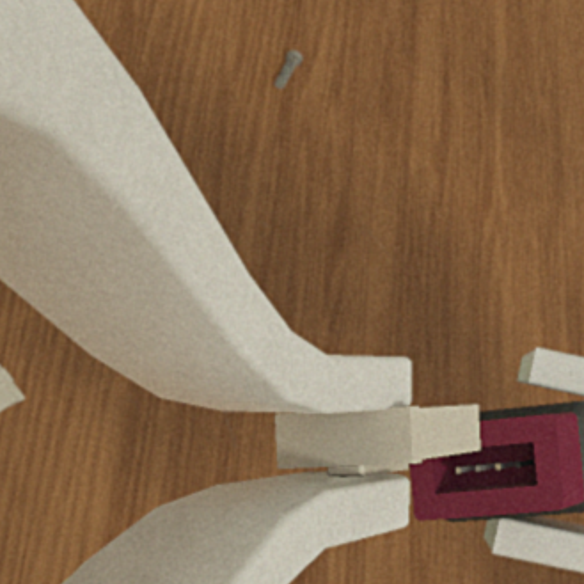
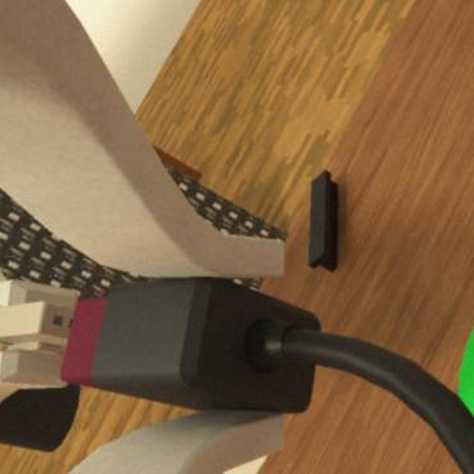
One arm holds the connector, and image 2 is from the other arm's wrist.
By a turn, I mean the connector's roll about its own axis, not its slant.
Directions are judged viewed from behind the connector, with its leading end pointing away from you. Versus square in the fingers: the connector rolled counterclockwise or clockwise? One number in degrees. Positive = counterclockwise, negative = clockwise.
4
